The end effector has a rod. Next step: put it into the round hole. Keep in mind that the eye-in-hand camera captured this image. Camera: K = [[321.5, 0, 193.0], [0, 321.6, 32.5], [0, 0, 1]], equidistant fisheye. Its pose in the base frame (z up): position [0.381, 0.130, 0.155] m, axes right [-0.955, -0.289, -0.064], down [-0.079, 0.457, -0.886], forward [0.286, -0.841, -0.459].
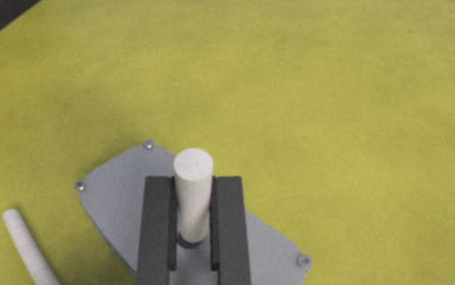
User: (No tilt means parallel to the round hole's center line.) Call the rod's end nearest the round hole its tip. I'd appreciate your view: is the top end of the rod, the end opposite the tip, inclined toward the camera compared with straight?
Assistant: Yes

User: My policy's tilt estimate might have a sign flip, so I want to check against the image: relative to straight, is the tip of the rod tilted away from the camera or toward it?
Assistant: The tip is tilted away from the camera.

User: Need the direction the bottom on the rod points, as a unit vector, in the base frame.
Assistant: [0.10, -0.12, -0.99]

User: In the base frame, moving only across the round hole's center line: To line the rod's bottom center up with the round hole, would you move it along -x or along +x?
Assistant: +x

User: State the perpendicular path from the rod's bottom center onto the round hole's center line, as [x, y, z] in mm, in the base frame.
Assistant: [1.2, 2.6, 0.0]

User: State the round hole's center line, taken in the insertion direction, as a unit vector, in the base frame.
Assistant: [0.00, 0.00, -1.00]

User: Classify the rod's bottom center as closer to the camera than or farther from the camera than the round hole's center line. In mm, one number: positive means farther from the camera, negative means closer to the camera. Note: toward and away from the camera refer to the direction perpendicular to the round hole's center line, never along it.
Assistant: 1.9

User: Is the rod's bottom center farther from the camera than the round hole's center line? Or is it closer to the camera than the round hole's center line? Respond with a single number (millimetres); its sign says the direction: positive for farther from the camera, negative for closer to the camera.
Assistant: 1.9

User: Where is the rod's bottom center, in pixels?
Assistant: (193, 230)

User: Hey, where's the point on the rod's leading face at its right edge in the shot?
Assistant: (206, 229)

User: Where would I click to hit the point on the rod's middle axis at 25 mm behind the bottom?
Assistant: (193, 208)

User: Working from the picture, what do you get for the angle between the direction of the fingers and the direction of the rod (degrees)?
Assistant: 90

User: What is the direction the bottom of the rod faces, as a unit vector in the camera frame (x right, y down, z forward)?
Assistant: [0.00, 0.81, 0.58]

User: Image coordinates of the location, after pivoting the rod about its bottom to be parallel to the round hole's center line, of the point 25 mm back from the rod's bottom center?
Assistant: (188, 199)

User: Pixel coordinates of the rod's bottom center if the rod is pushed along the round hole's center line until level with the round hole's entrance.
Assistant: (193, 233)
